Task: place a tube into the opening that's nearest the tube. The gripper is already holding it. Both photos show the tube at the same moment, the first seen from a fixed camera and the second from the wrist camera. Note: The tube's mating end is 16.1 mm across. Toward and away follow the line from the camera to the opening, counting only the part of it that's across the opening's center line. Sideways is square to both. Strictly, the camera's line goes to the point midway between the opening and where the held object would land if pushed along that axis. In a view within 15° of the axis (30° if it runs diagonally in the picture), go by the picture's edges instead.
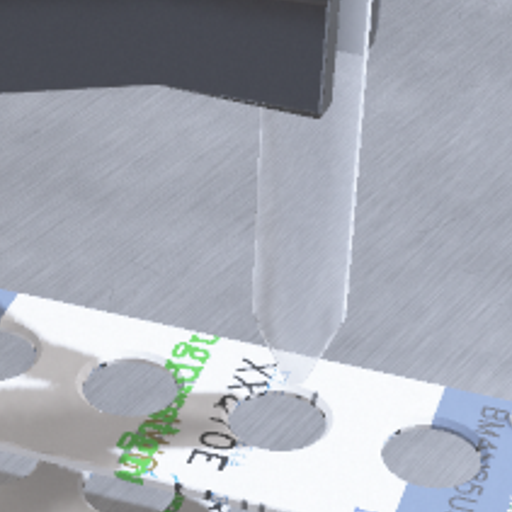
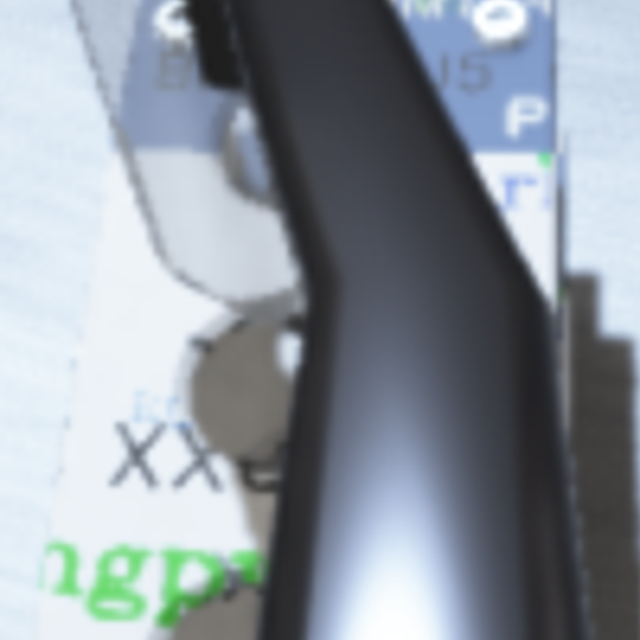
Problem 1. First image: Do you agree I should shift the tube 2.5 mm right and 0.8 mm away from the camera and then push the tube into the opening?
Not yet. That move goes the wrong way. Shift the tube 2.5 mm left and 0.8 mm away from the camera. Then guide it straight in.
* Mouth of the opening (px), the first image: (277, 416)
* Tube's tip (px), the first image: (294, 378)
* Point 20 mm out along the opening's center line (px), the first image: (284, 325)
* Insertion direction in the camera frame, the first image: [0.00, 0.77, 0.64]
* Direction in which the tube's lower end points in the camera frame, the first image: [0.01, 0.76, 0.65]
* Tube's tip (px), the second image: (270, 307)
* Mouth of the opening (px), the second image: (283, 384)
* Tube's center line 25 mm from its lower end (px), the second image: (223, 141)
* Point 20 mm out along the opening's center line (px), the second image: (246, 267)
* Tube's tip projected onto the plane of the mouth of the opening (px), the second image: (287, 360)
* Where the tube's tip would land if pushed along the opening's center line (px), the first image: (291, 419)
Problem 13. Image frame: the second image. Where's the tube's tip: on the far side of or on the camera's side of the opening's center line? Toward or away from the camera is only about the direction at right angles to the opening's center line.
Far side
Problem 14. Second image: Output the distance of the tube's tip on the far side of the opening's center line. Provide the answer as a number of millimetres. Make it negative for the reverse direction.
2.4
